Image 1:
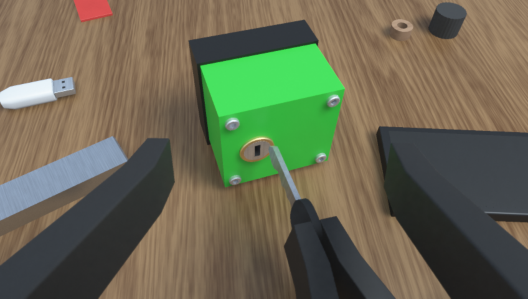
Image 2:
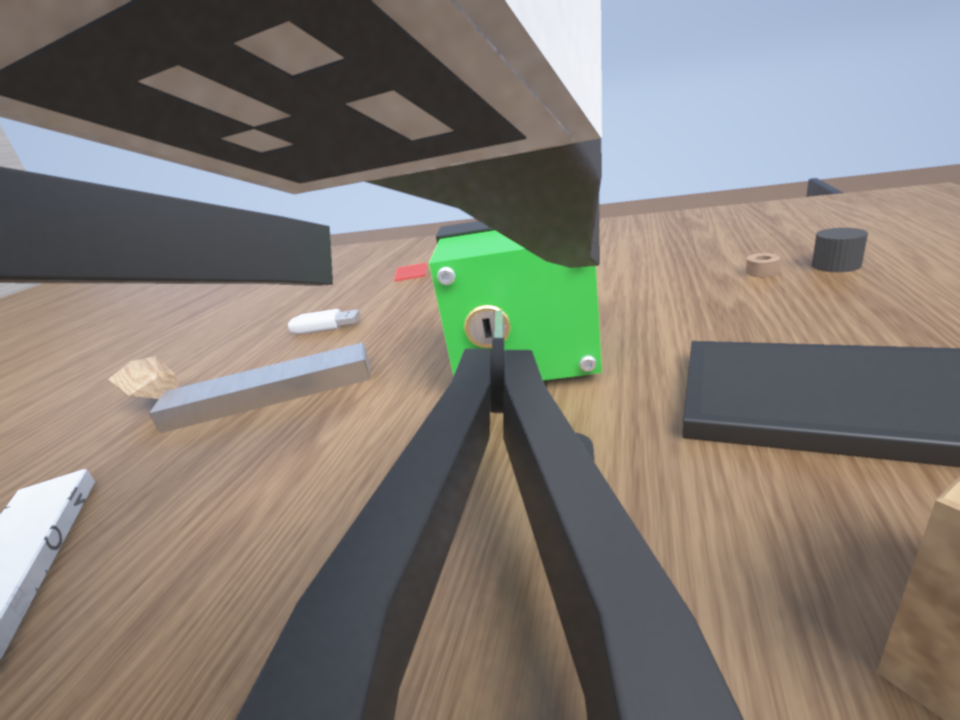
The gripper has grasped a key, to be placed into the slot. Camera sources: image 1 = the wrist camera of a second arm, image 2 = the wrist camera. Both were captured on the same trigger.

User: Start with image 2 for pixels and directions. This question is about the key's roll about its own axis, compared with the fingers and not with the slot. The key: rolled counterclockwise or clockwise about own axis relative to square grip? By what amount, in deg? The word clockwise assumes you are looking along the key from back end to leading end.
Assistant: 0 deg
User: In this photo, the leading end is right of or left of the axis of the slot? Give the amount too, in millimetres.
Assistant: 4.1 mm right
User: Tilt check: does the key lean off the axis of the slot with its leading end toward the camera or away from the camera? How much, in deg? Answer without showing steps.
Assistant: 1 deg toward
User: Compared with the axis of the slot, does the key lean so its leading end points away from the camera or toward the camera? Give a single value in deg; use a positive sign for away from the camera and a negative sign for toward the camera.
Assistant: -1
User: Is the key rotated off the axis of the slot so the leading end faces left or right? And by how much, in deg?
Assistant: 0 deg
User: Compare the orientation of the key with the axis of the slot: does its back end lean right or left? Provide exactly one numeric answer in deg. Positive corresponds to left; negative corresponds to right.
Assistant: 0
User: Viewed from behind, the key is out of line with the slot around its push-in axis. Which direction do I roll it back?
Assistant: Counterclockwise
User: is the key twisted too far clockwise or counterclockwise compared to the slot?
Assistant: clockwise
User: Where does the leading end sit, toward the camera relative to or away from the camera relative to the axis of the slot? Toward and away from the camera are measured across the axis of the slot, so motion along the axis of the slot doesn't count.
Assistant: Toward
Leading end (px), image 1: (271, 147)
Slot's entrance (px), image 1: (257, 150)
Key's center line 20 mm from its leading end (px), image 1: (286, 181)
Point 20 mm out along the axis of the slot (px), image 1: (270, 183)
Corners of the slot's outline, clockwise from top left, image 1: (254, 146), (260, 144), (260, 155), (254, 156)
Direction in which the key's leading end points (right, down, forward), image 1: [-0.32, -0.75, 0.57]
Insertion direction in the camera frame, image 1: [-0.32, -0.75, 0.58]
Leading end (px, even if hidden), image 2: (498, 316)
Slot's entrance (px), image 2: (487, 328)
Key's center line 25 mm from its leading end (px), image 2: (498, 347)
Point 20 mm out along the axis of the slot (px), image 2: (485, 351)
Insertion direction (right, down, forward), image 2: [0.04, -0.46, 0.88]
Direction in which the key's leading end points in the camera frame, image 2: [0.04, -0.47, 0.88]
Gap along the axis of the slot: 4.5 mm
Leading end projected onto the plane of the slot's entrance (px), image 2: (498, 312)
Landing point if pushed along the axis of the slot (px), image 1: (268, 140)
